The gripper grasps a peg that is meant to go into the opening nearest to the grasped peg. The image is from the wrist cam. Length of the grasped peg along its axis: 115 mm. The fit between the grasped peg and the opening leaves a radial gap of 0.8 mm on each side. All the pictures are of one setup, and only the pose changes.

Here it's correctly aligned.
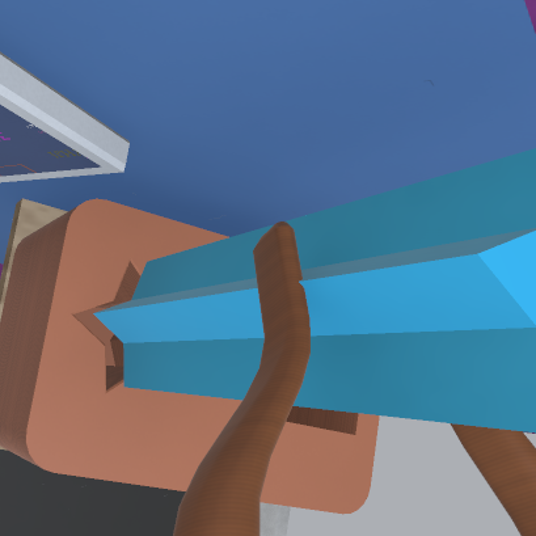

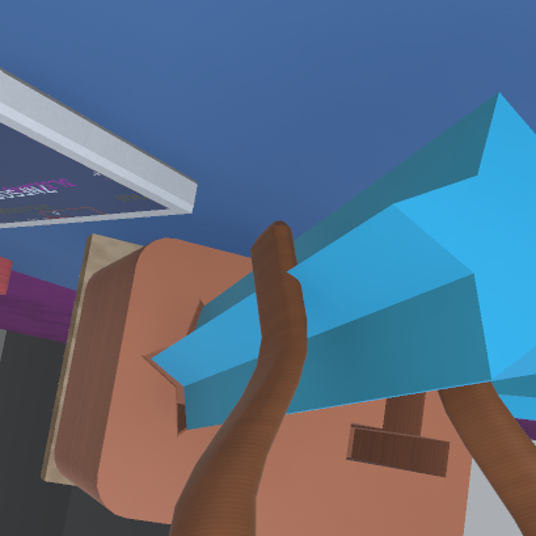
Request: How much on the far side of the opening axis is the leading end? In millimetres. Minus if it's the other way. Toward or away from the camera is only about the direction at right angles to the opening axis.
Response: +0.1

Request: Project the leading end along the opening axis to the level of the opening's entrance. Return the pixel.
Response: (210, 370)

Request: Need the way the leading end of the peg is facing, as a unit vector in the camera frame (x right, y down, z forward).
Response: [-0.18, 0.21, 0.96]

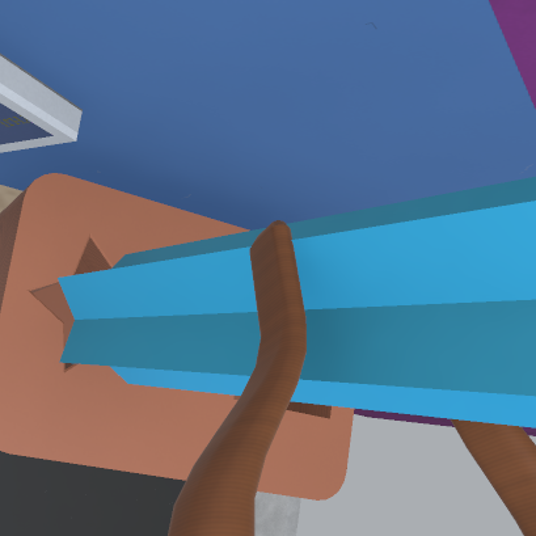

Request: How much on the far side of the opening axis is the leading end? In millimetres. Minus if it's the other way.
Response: -1.8

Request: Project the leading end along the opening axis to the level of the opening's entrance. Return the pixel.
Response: (95, 321)

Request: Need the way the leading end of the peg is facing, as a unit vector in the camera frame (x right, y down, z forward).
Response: [-0.52, 0.04, 0.85]

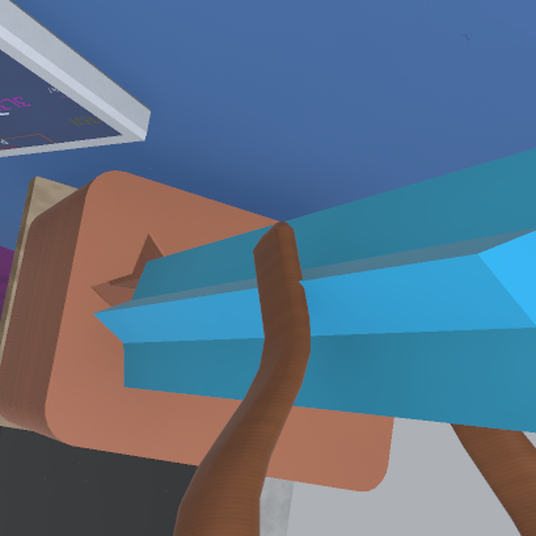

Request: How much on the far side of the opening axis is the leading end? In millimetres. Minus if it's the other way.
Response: -4.7

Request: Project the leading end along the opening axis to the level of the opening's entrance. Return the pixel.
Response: (144, 328)

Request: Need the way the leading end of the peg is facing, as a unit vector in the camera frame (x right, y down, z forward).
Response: [-0.38, 0.06, 0.92]

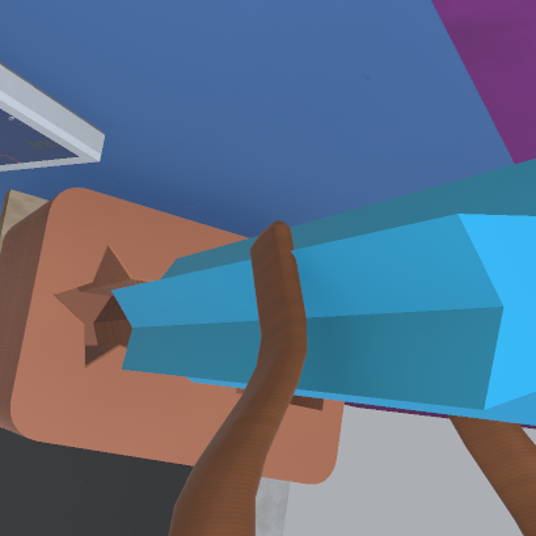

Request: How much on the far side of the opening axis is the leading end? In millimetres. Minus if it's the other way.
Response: +3.6

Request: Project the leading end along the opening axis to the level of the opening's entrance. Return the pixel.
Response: (129, 326)

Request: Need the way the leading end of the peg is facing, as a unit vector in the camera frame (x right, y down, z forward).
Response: [-0.32, 0.05, 0.94]

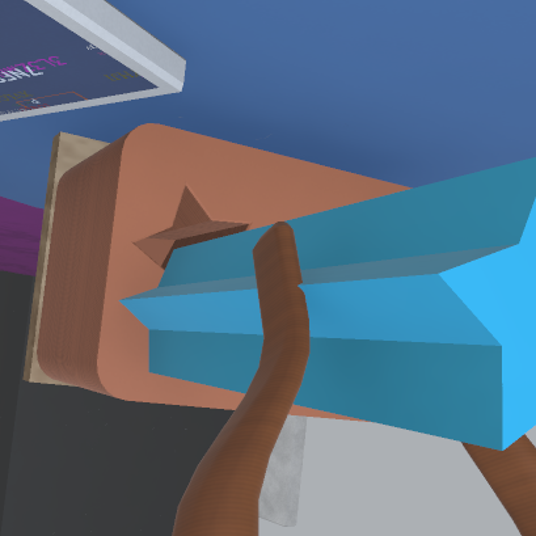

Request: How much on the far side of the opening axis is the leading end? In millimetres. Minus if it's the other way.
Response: -8.5

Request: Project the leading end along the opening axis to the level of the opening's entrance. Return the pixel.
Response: (176, 314)

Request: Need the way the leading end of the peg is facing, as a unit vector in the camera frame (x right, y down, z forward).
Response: [-0.29, 0.01, 0.96]

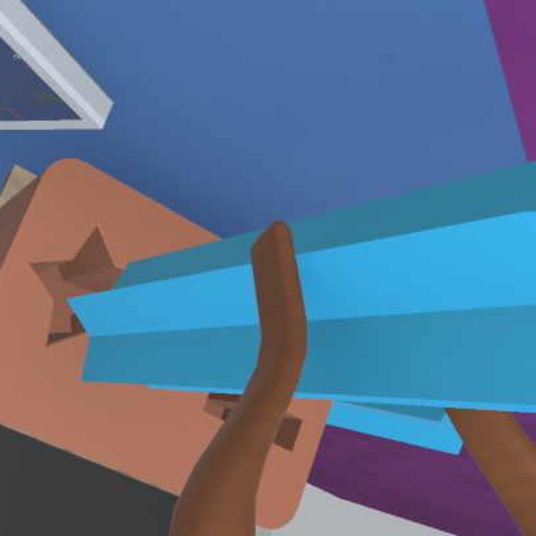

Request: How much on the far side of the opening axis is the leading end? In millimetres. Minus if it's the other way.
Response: +1.0

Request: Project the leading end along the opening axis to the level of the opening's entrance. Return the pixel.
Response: (100, 331)

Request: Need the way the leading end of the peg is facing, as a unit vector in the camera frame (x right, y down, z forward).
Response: [-0.48, 0.07, 0.87]

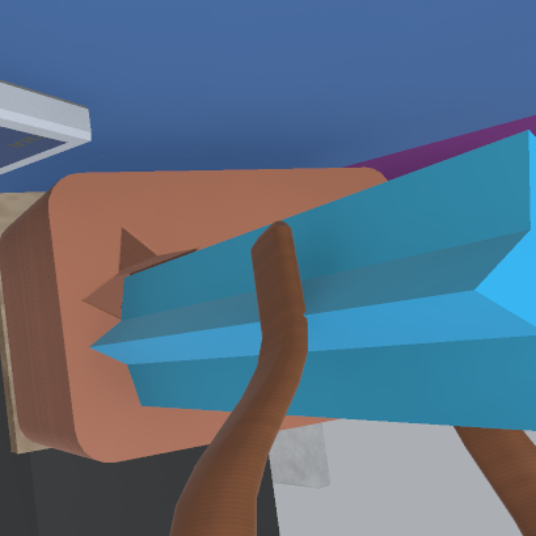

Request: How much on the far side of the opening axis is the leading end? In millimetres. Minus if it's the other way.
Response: -3.2

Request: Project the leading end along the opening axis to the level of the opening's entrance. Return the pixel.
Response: (150, 339)

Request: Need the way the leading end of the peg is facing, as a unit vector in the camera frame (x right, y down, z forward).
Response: [-0.38, 0.10, 0.92]
